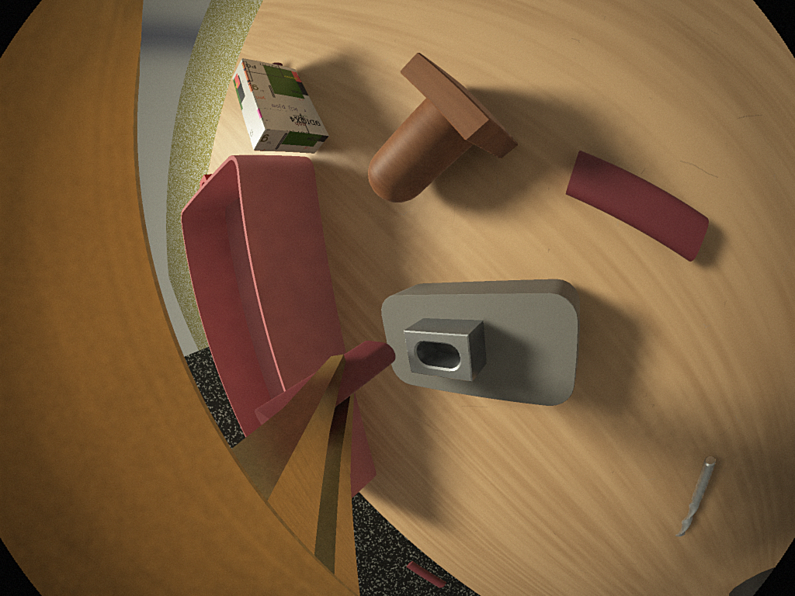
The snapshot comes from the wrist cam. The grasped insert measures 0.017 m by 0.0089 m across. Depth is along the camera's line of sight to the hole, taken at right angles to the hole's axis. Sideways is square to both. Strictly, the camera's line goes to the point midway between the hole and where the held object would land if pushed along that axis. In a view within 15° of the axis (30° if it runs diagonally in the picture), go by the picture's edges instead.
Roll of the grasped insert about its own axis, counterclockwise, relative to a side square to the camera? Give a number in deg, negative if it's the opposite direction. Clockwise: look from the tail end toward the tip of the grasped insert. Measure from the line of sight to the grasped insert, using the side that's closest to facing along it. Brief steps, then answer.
Across its tip, its midline runs from (375, 341) to (380, 361)
Square to the camera, that would run from (371, 342) to (385, 360)
So it's rolled about 32° clockwise
So: -32
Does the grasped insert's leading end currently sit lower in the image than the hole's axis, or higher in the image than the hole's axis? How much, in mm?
13.9 mm higher
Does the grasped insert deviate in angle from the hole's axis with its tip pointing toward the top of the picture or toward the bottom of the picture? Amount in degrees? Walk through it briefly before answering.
Tip at (378, 351)
10 mm back along its center line: (361, 363)
If it were straight, that would be at (361, 362)
The difference has a component of 1.0 px toward the bottom of the picture
At about 2.7 px/mm, that's 1.0 / 2.7 = 0.4 mm
Its tail end leans asin(0.4 / 10) = 2° that way, so its tip points toward the top of the picture
So: 2 degrees up
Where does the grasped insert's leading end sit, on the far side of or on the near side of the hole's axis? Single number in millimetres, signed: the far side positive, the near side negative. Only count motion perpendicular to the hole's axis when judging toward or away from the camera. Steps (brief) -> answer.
Tip at (378, 351), hole at (436, 356)
Gap along the axis ≈ 1.6 mm
Pushed straight in, it lands at (380, 350)
Its miss has a component of 41.3 px to the far side
Scale that way ≈ 1.94 px/mm
Offset = 41.3 / 1.94 = 21.3 mm
So: 21.3
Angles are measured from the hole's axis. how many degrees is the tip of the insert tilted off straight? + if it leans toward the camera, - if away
+2°
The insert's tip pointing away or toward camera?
toward
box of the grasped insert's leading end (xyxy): [362, 340, 395, 362]
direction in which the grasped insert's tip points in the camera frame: [0.59, -0.32, 0.74]
